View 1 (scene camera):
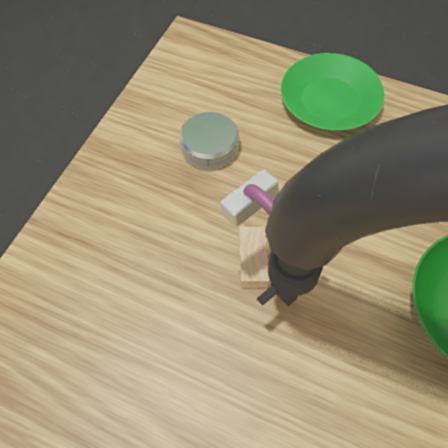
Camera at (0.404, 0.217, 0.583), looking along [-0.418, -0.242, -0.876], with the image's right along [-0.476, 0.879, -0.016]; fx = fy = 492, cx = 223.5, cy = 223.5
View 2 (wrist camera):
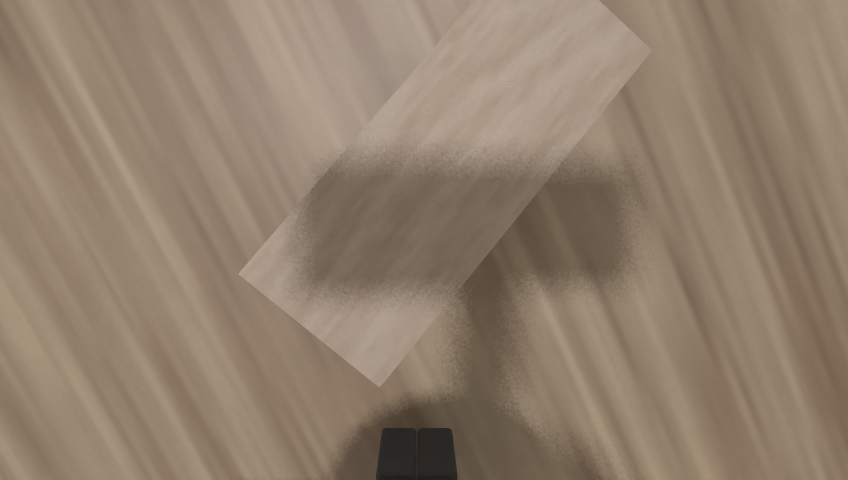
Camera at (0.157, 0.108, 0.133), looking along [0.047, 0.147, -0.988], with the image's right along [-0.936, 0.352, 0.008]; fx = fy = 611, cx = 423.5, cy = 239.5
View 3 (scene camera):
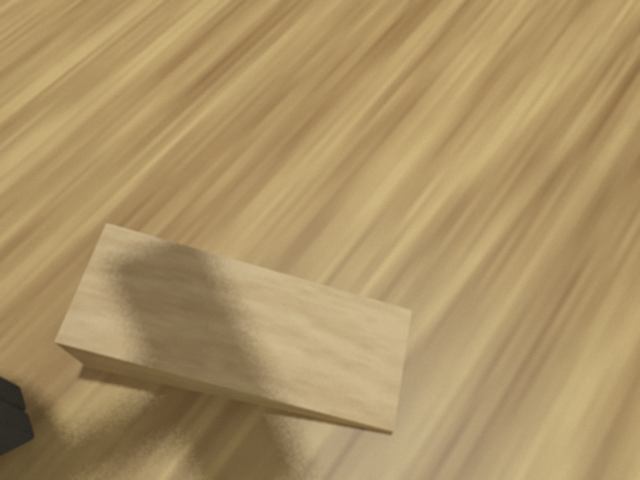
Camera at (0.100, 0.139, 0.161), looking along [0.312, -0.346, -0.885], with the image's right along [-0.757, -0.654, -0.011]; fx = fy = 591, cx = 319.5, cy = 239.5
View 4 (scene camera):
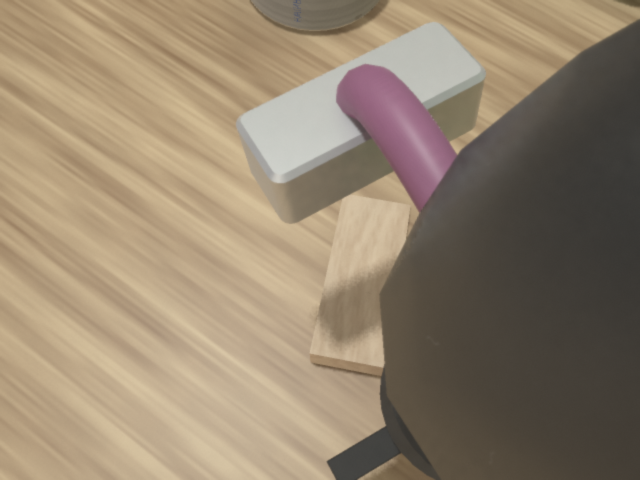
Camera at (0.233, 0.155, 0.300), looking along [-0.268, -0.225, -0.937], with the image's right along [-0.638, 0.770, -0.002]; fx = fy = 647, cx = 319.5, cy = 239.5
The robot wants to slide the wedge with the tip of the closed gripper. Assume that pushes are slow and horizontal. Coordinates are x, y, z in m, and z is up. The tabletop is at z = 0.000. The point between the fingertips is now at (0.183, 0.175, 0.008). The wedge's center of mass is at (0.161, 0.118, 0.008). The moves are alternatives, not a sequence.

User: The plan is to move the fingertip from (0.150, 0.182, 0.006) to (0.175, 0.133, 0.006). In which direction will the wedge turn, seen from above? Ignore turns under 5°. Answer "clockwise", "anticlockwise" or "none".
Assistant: clockwise

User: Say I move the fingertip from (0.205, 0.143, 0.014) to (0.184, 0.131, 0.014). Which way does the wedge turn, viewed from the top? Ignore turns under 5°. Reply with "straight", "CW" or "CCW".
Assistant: straight

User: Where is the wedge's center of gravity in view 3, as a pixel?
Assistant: (209, 323)

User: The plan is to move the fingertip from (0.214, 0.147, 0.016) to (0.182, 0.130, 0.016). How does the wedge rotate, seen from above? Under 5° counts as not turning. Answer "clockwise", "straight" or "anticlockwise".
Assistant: straight

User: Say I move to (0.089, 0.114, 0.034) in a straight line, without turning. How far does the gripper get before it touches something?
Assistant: All the way

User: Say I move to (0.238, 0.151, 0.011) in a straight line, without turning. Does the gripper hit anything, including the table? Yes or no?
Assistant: No
